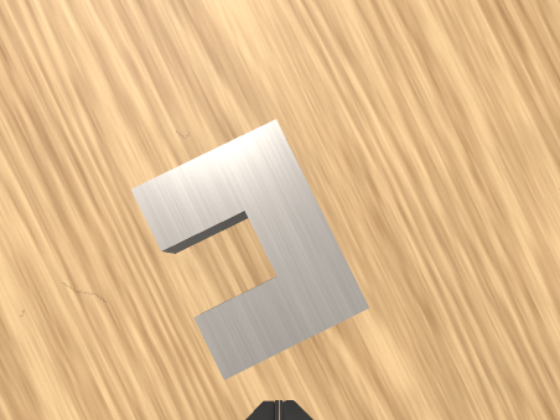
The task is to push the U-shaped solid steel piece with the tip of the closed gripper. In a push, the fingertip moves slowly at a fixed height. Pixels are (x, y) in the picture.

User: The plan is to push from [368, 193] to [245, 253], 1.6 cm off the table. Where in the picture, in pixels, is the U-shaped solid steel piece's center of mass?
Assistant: [259, 246]

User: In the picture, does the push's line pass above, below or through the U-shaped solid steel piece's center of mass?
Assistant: Through it

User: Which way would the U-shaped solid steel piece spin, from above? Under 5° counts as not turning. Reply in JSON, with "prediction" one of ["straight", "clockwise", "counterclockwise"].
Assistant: {"prediction": "straight"}
